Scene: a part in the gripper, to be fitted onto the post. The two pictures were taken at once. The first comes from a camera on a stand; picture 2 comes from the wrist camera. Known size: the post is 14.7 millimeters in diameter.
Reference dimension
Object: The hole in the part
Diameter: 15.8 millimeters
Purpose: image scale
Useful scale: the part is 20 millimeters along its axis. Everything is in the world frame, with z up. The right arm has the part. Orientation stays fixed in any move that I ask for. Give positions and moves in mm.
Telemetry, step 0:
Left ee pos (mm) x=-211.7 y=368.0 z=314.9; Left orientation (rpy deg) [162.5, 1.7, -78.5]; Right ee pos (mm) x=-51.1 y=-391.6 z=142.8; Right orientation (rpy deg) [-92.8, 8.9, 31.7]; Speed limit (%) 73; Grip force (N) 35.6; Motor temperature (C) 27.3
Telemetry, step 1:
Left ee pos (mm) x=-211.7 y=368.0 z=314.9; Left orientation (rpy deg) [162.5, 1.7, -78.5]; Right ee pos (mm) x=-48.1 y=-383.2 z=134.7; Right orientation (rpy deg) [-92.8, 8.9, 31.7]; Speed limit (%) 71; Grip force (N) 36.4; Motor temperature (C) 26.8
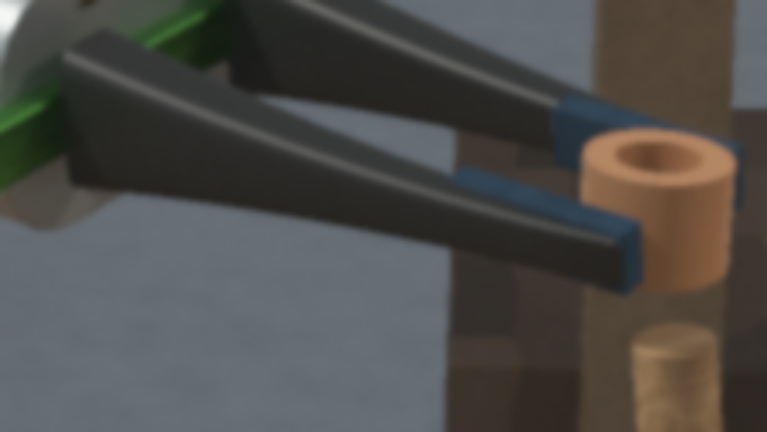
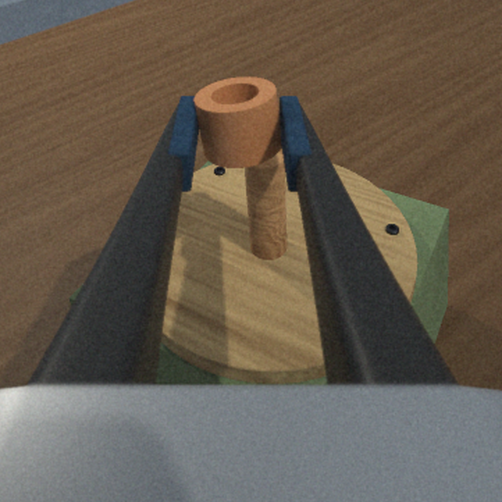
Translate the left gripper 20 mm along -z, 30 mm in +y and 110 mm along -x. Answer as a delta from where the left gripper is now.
x=-110.0 y=30.0 z=-20.0
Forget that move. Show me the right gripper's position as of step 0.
x=-51.1 y=-391.6 z=142.8
